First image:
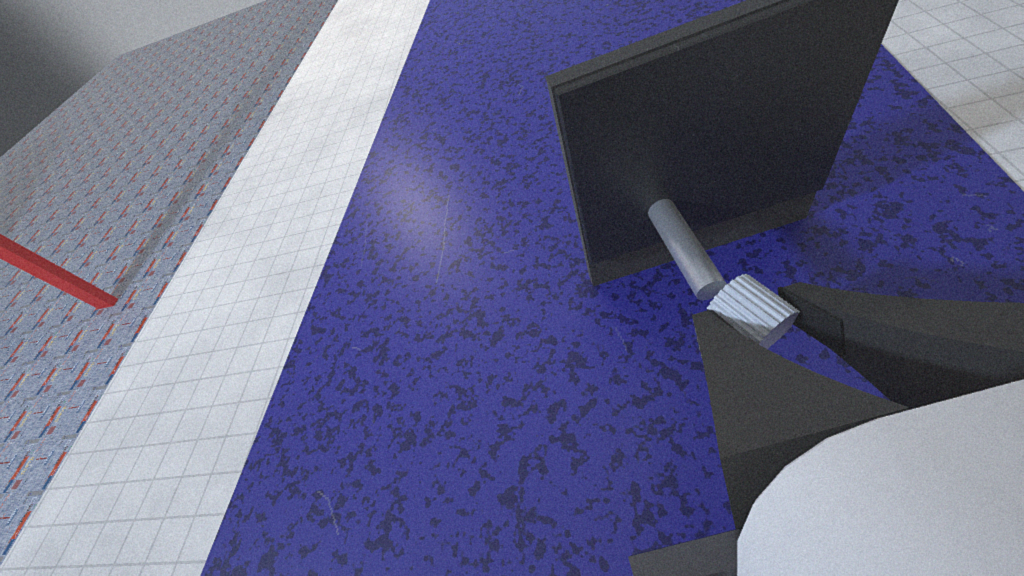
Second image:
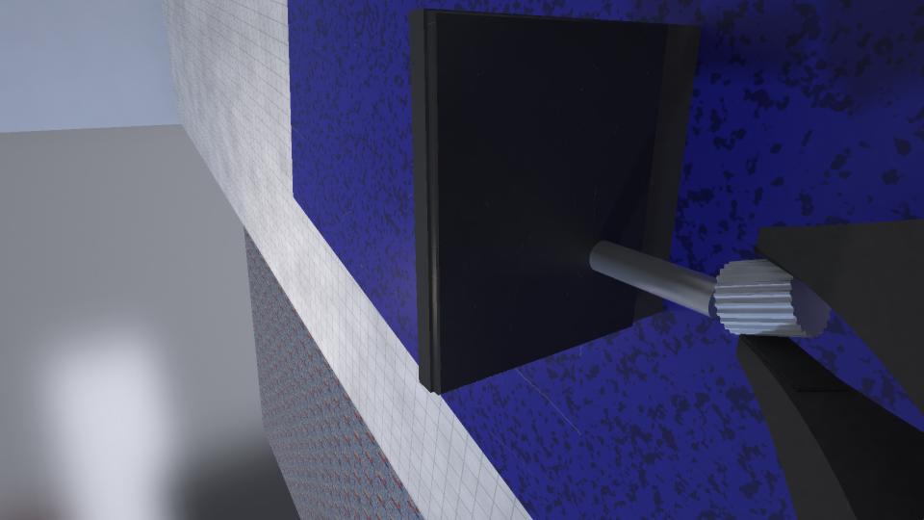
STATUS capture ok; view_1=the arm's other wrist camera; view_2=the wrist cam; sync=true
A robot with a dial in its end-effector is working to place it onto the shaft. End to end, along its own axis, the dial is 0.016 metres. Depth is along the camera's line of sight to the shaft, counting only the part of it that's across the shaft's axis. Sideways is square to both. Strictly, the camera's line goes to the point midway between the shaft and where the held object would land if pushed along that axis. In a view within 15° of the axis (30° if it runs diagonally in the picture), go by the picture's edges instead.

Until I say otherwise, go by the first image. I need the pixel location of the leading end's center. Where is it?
[726, 296]
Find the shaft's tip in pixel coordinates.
[711, 290]
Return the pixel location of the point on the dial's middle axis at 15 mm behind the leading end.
[773, 332]
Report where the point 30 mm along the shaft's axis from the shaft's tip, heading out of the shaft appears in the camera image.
[769, 382]
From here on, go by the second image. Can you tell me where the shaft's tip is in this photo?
[720, 300]
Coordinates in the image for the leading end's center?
[735, 297]
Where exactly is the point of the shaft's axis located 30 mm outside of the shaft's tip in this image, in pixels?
[867, 354]
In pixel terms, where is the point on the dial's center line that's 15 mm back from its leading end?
[807, 296]
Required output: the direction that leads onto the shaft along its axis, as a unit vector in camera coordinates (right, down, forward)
[-0.54, -0.28, 0.79]
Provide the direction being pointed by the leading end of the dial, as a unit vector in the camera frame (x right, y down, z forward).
[-0.53, 0.08, 0.84]
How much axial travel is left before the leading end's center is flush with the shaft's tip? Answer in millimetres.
4.0 mm
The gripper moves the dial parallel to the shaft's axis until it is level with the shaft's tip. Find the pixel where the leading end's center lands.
[719, 291]
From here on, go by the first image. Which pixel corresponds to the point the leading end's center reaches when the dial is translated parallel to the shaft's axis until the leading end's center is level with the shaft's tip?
[720, 285]
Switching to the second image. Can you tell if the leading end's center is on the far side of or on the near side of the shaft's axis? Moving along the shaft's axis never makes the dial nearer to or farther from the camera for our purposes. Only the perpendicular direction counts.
Near side
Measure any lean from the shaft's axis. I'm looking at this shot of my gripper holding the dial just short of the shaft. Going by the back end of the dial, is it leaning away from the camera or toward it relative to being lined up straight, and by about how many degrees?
Toward the camera, 7°
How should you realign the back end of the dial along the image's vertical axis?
Tilt it down
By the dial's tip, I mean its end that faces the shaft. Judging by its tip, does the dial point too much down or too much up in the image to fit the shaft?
down
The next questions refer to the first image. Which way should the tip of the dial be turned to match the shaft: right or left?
Right
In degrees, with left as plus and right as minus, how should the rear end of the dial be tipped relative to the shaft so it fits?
+19°
